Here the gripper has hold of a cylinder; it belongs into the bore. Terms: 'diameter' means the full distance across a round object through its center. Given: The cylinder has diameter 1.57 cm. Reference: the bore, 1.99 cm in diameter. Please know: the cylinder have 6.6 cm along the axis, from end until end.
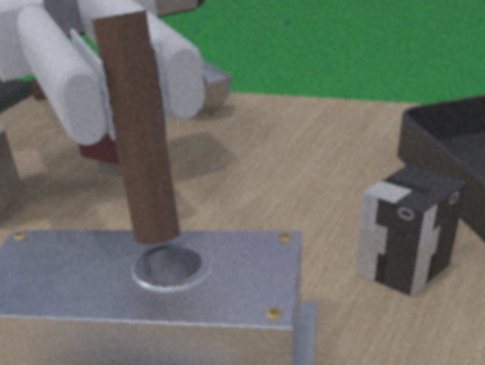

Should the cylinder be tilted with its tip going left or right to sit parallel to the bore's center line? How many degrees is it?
1° left

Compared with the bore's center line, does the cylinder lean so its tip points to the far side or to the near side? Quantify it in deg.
11° to the near side

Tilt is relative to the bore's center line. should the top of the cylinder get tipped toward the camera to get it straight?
yes

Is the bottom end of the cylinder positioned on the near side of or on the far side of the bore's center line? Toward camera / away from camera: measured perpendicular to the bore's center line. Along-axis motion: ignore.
Far side

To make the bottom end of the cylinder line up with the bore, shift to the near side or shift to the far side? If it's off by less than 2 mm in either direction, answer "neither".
Near side
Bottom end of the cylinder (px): (157, 235)
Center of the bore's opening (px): (172, 264)
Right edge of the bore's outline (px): (202, 259)
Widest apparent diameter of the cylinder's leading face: 47 px
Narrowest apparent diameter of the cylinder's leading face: 15 px
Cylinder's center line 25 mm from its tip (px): (144, 160)
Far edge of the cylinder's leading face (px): (156, 228)
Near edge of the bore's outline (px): (175, 281)

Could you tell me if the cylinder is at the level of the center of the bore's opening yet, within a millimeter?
No
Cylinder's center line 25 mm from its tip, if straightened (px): (146, 165)
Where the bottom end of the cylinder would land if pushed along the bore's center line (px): (159, 248)
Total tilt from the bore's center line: 11°
